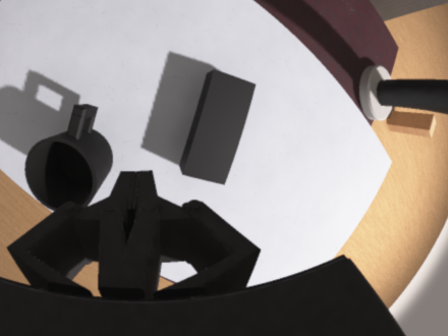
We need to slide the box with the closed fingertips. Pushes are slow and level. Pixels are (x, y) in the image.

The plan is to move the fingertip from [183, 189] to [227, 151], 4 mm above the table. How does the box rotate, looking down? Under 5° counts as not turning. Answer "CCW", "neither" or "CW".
CCW
